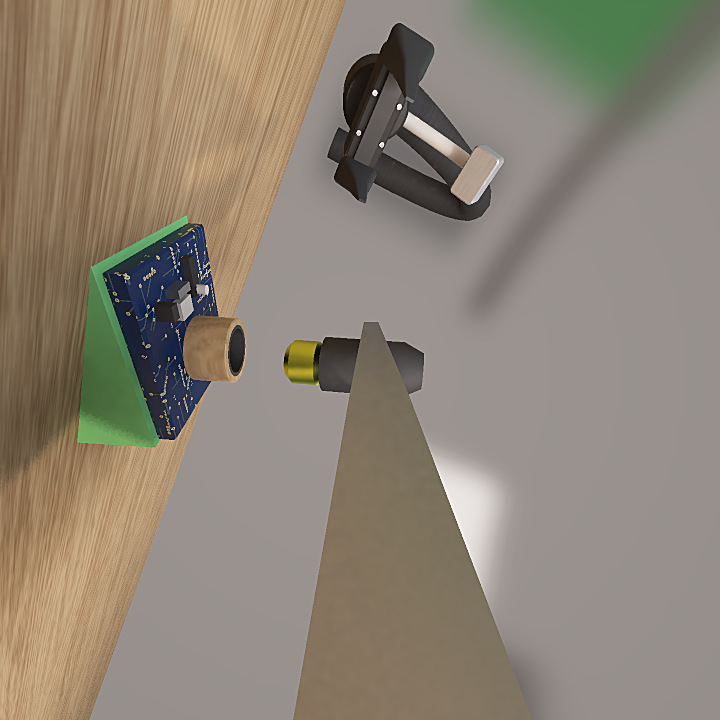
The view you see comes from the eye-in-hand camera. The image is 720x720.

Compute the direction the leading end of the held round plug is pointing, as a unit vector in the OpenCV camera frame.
[-0.99, -0.08, 0.12]

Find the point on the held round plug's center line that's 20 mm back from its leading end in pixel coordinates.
(340, 365)

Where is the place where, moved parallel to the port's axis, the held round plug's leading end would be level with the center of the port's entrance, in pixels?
(233, 356)

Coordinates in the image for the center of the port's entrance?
(237, 350)

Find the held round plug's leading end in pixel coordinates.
(288, 361)

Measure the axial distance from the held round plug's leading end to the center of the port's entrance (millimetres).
20.7

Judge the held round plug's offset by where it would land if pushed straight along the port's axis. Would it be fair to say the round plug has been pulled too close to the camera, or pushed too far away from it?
pulled

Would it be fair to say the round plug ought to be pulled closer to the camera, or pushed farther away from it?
pushed

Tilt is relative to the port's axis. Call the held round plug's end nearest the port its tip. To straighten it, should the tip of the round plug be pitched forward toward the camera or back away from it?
The tip should be pitched forward toward the camera.

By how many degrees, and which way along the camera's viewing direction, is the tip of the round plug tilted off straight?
8° away from the camera

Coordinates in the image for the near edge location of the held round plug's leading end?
(283, 360)

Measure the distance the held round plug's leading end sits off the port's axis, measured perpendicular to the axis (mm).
4.2
